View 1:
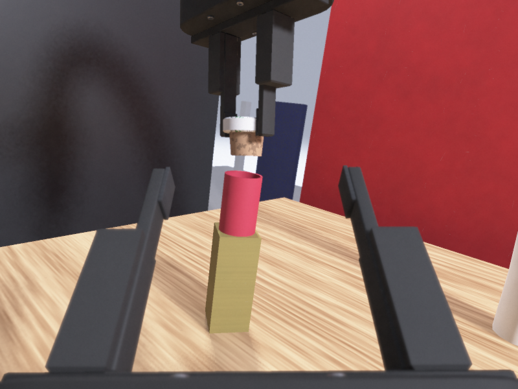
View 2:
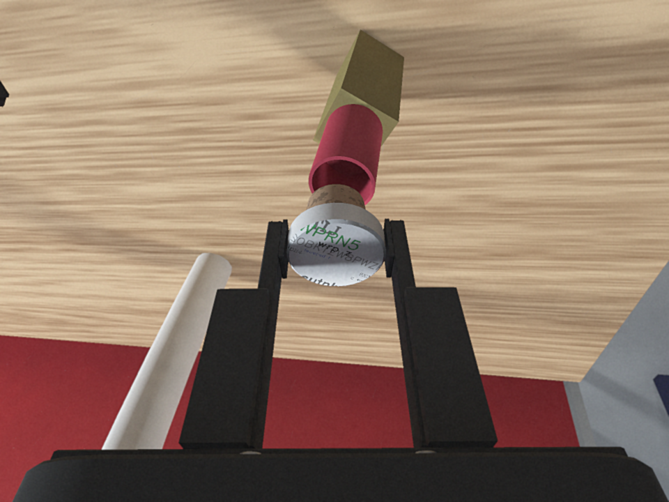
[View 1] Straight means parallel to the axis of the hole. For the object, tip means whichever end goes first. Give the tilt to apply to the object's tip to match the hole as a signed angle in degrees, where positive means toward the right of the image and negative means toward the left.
-5°
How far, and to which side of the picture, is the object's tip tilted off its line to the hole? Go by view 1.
5° to the right
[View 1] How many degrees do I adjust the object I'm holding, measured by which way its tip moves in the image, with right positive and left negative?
-5°
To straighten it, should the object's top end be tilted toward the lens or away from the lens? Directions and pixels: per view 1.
Toward the lens, 7 degrees.
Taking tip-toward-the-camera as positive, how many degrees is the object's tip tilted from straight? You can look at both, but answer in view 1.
7 degrees
